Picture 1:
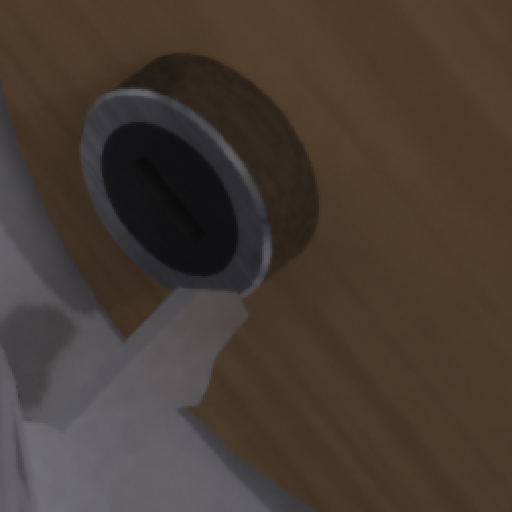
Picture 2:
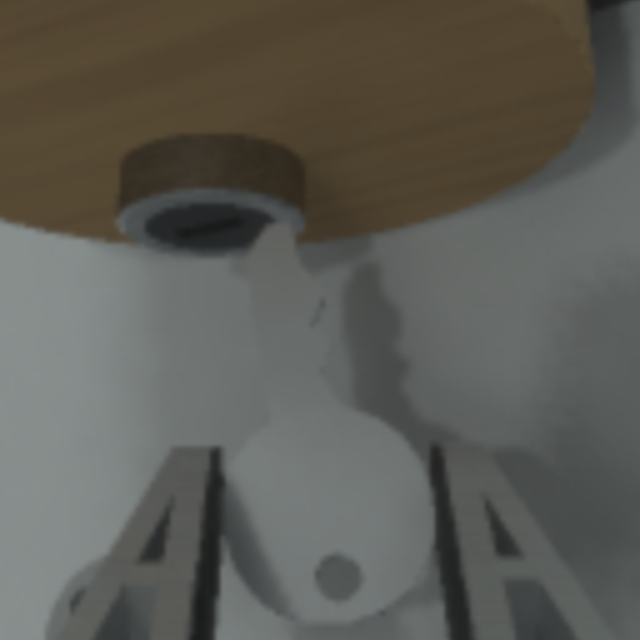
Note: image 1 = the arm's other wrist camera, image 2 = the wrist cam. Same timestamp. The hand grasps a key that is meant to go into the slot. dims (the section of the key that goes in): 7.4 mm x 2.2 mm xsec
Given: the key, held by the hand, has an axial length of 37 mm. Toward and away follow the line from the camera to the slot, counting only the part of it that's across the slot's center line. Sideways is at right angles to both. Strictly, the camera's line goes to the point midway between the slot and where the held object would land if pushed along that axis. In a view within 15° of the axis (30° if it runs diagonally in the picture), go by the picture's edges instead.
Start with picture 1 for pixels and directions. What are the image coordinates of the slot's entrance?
(168,199)
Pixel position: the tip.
(232,302)
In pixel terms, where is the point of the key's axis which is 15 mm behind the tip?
(107,435)
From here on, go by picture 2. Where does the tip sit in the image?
(278,227)
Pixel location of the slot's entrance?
(211,227)
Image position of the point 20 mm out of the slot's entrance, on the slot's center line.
(211,425)
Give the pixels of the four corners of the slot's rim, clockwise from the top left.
(173,231), (236,216), (250,223), (187,238)
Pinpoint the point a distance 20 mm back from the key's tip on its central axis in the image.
(313,432)
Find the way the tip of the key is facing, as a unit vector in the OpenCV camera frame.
[-0.15, -0.90, 0.40]
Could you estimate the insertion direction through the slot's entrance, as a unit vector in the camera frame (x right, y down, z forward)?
[-0.01, -0.91, 0.42]
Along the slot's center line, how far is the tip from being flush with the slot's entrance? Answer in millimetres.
2.3 mm
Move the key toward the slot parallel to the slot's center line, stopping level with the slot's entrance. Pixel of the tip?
(278,204)
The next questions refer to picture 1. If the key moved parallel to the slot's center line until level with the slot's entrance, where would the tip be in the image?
(251,286)
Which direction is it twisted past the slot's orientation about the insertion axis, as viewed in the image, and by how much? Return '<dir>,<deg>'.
clockwise,30.4
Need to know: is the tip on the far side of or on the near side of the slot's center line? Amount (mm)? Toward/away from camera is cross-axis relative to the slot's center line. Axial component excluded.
1.3 mm to the near side
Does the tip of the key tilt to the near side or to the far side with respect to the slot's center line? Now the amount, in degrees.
5.5 degrees to the near side
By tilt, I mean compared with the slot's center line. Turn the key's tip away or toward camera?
away
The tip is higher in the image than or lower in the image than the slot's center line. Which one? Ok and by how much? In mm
8.9 mm lower
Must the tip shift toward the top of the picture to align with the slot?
yes
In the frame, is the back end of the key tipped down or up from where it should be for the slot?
down
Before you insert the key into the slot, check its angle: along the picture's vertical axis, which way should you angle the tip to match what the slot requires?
Down
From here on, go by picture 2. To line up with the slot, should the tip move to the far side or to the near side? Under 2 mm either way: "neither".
far side
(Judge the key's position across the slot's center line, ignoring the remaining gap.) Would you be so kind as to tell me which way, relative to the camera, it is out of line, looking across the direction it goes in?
Toward the camera
